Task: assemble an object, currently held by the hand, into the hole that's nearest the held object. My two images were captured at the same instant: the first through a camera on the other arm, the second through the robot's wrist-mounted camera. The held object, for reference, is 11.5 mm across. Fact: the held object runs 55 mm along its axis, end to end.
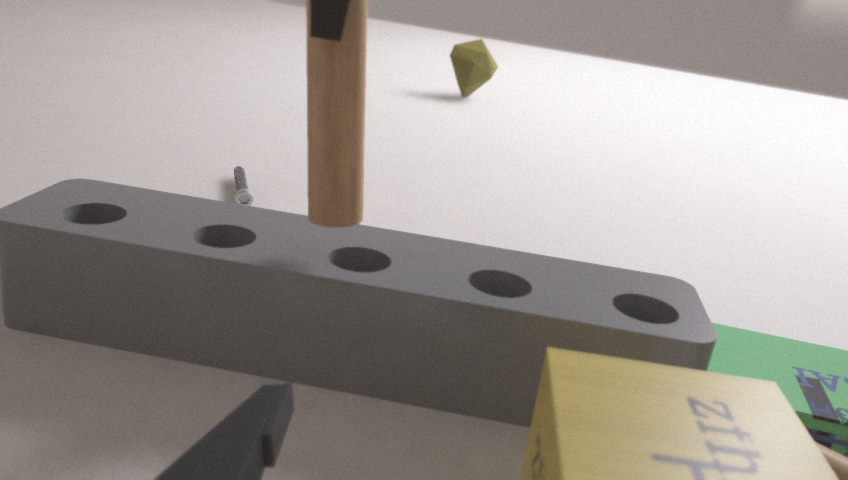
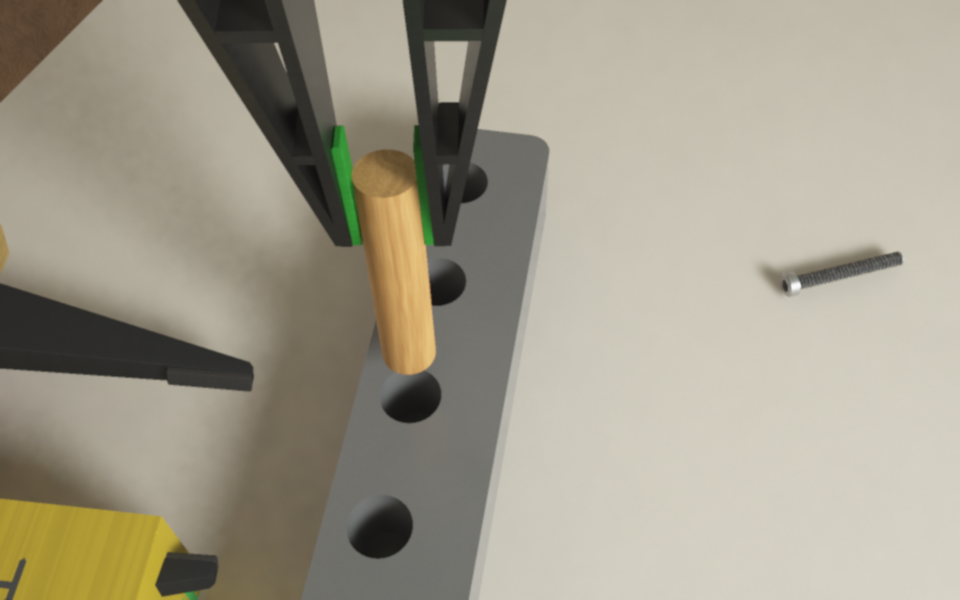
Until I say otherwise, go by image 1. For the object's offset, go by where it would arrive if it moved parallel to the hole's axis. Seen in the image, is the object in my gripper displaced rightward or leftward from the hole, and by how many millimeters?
Leftward, 5.9 mm
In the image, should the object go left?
No
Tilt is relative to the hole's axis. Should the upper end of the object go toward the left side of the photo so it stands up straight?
No
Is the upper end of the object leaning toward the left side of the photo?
Yes
